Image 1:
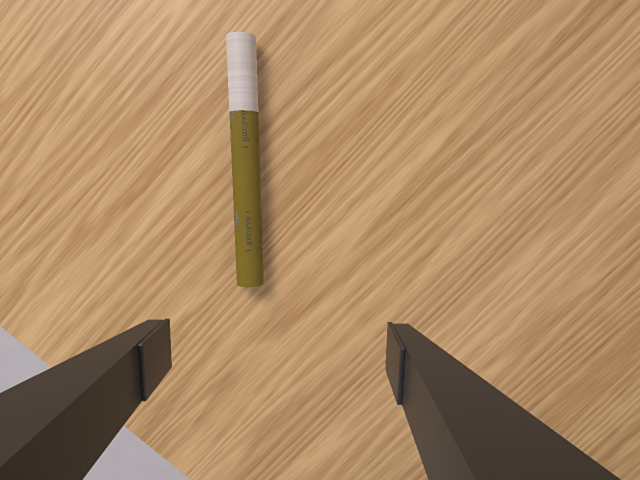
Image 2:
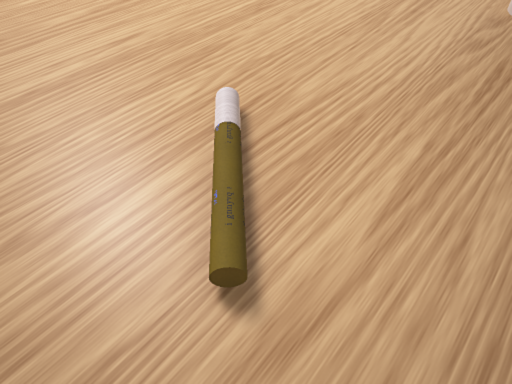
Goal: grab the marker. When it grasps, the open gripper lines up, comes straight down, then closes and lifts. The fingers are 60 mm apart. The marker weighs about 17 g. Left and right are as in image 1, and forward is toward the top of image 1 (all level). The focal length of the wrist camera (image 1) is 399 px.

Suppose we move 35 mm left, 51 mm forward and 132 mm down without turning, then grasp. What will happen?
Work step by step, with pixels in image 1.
Open fingertips: (188, 165) and (291, 167)
Their height above the table: 5 mm
Way in: clear.
The fingers overlap it by 11 mm from their tips.
Width at the pads: 15 mm
Once gripped, the pads press on it head-on.
Weight: about 17 g
Center of mass: (245, 165), 1 mm horizontally from the middle of where it's gripped
The pads can hold that.
Answer: It's held firmly, and lifts cleanly.

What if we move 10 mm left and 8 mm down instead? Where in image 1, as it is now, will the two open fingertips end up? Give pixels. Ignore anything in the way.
(146, 331) and (347, 335)

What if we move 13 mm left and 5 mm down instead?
(133, 335) and (340, 339)

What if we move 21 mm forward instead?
(166, 269) and (388, 272)

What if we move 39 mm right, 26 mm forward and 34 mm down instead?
(311, 232) and (481, 235)

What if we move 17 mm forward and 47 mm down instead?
(212, 250) and (366, 253)

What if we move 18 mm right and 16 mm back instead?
(239, 395) and (448, 398)

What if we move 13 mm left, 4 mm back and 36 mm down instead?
(172, 313) and (335, 315)
